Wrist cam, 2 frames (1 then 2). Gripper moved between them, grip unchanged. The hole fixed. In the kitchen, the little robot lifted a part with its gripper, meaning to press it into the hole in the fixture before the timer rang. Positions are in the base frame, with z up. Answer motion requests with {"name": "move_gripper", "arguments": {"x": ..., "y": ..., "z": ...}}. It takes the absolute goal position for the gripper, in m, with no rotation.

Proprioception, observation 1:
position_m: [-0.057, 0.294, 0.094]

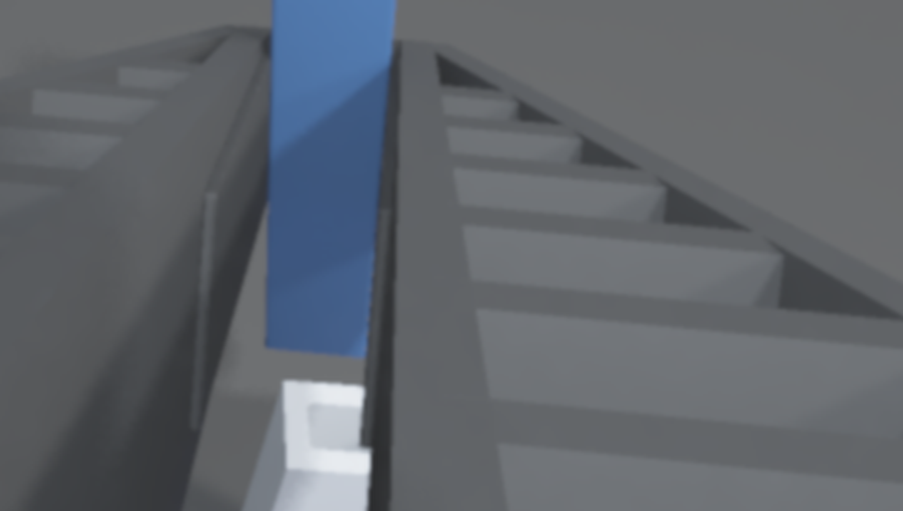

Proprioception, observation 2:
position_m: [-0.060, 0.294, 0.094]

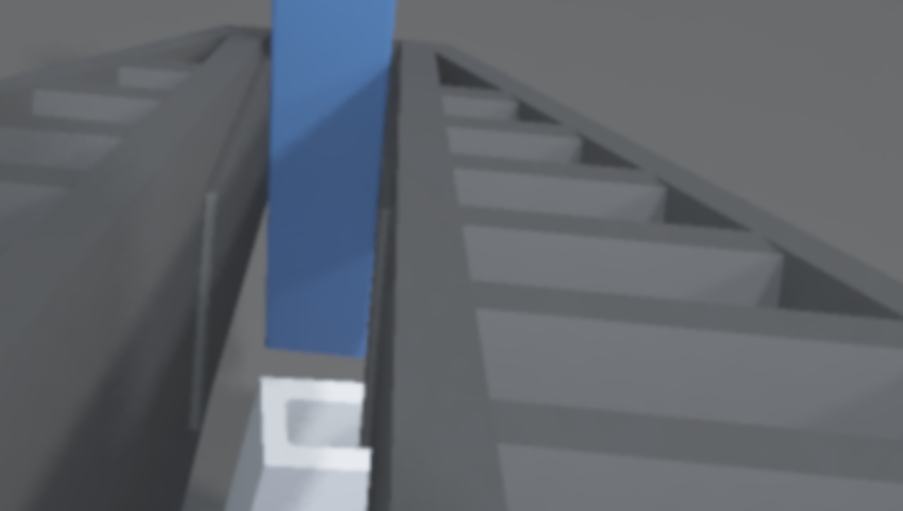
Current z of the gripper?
0.094
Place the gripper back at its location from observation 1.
{"name": "move_gripper", "arguments": {"x": -0.057, "y": 0.294, "z": 0.094}}
